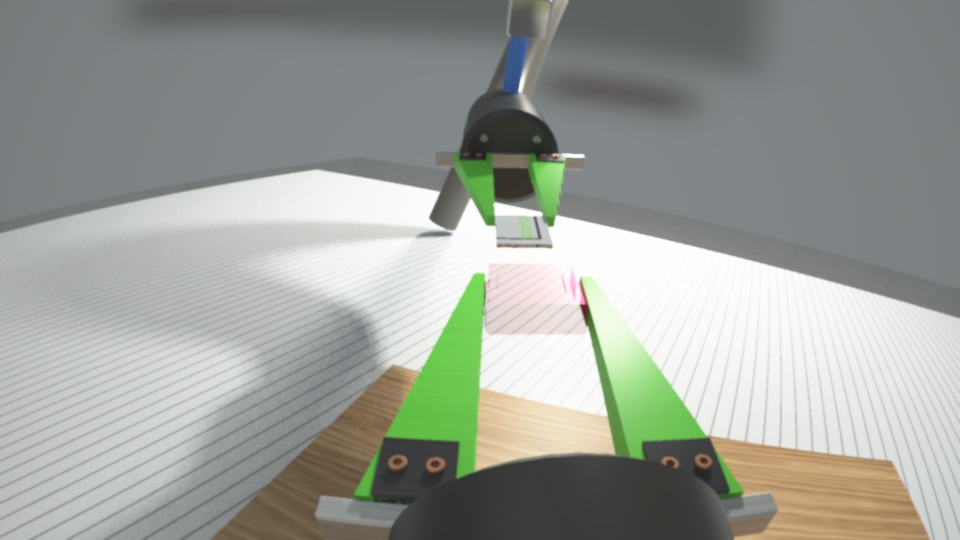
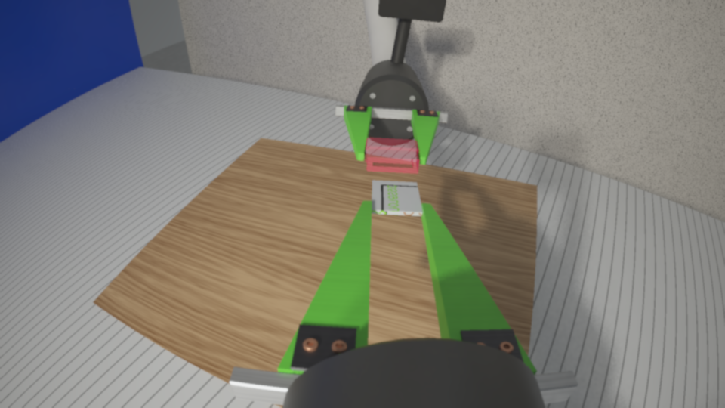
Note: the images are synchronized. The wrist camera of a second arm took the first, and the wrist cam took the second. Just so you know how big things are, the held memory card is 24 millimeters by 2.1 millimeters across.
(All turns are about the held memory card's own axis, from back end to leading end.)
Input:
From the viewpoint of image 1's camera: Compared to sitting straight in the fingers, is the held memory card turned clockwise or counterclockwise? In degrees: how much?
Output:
0°
